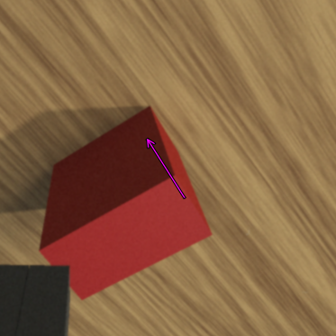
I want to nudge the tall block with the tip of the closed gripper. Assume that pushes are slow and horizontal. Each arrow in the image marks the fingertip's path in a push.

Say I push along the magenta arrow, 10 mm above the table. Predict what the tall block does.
It slides, and turns counterclockwise by about 45° (seen from above).
